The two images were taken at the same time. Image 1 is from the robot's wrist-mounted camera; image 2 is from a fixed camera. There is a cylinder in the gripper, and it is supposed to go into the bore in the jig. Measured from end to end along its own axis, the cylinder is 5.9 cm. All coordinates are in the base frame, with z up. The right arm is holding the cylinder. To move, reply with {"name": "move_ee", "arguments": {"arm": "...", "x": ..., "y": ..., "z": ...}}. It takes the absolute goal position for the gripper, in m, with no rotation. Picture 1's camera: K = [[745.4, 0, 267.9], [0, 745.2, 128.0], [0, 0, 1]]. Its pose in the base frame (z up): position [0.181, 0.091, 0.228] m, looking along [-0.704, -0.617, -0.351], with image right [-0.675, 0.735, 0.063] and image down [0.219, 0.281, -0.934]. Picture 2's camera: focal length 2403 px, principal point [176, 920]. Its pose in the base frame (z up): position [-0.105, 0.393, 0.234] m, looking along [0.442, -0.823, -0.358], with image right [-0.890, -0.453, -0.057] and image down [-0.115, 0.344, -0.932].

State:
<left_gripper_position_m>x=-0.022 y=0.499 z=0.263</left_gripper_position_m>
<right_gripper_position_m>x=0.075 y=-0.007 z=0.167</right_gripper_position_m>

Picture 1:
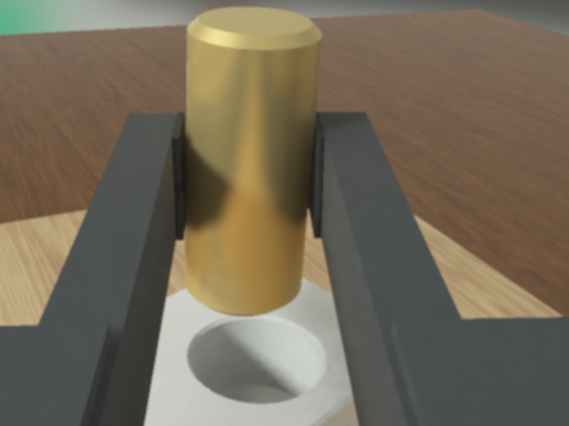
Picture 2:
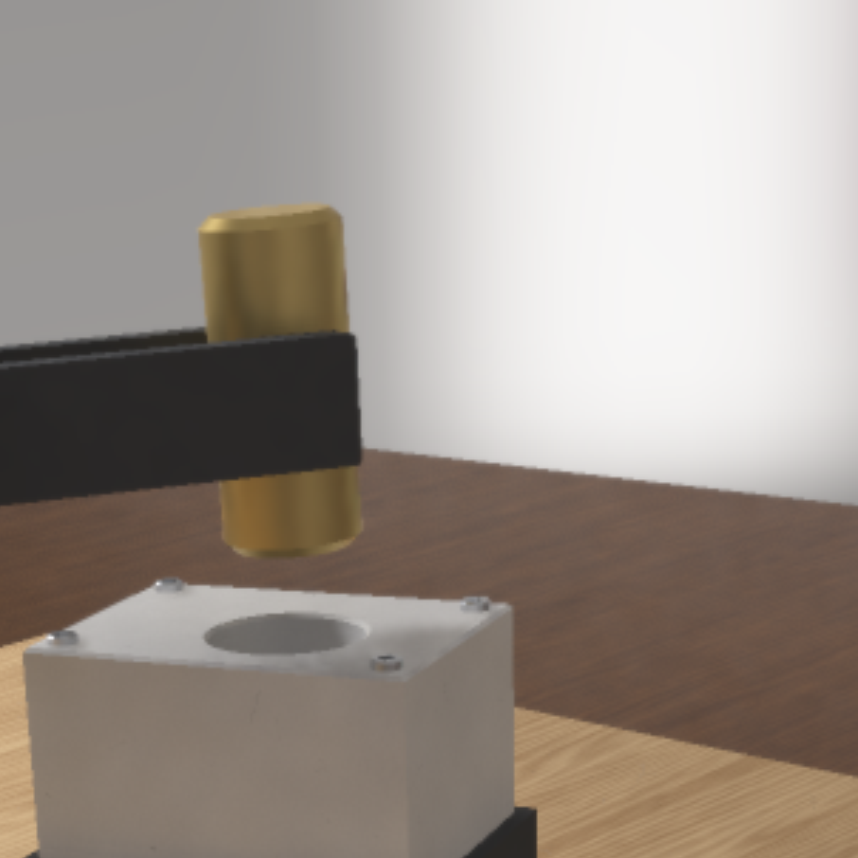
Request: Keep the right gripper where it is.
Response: {"name": "move_ee", "arguments": {"arm": "right", "x": 0.075, "y": -0.007, "z": 0.167}}
